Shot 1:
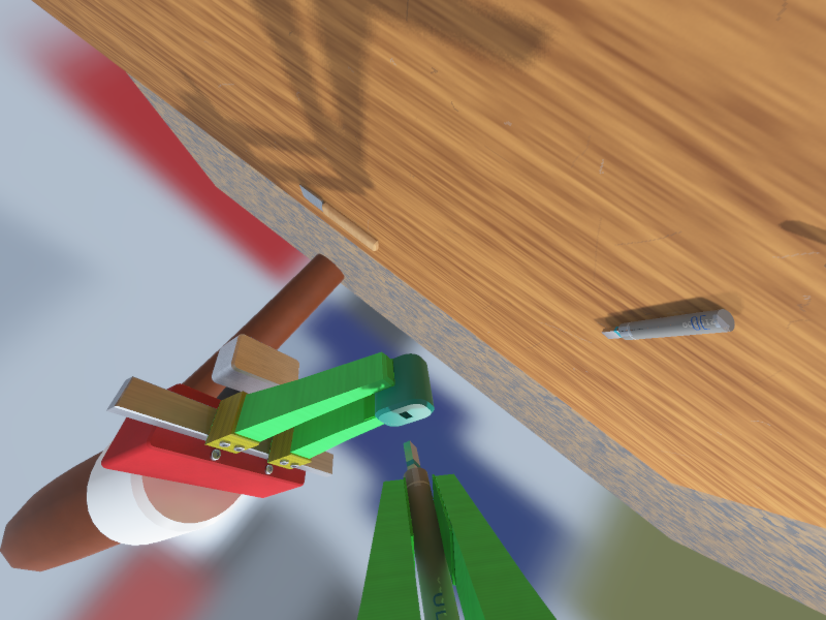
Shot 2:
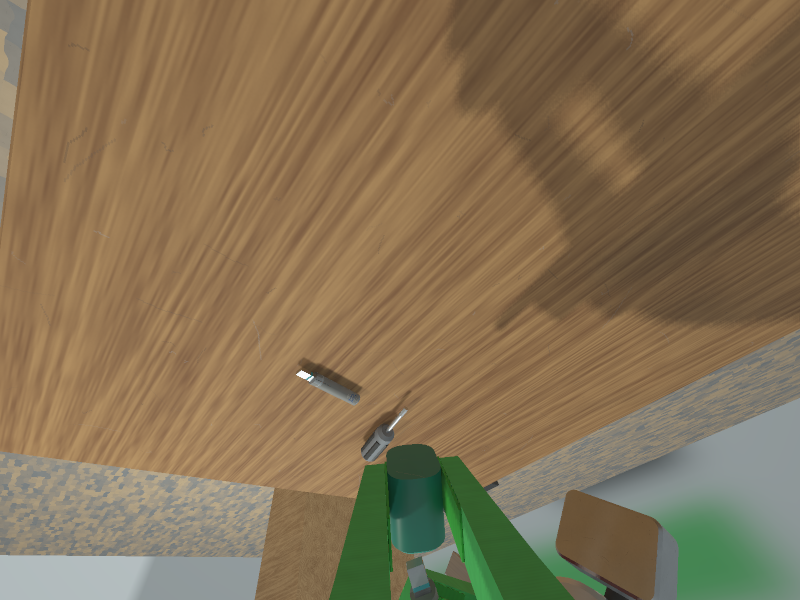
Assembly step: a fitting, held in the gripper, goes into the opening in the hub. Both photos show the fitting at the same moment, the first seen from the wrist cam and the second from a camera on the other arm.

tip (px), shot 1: (409, 445)
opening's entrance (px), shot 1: (405, 415)
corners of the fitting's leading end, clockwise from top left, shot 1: (403, 443), (409, 440), (416, 447), (410, 450)
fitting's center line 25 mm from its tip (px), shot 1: (421, 509)
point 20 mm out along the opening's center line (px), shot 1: (410, 464)
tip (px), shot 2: (414, 562)
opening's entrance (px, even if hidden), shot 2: (416, 527)
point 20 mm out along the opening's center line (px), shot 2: (419, 583)
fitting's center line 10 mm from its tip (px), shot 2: (420, 584)
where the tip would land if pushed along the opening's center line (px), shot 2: (412, 527)
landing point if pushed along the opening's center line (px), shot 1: (407, 416)

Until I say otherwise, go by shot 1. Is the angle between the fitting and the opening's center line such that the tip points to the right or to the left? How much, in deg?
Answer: 5° left

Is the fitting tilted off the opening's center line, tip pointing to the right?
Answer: no

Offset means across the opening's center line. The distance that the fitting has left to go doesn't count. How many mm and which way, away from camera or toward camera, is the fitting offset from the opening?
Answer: 1 mm away from the camera.

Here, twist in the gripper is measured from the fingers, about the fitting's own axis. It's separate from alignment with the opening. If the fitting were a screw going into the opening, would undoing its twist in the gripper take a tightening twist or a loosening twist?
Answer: It would take a tightening twist of 28 degrees.

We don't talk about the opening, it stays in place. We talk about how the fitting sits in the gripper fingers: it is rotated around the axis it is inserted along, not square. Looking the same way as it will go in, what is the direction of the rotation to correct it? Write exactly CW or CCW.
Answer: CW

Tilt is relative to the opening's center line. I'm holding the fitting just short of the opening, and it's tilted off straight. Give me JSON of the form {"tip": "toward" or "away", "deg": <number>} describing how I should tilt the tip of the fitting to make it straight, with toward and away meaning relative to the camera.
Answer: {"tip": "toward", "deg": 16}

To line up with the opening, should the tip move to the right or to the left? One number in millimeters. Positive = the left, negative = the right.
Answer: 1

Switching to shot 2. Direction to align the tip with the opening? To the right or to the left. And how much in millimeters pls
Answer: 2 mm right

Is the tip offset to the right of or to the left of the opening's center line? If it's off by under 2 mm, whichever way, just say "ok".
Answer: ok
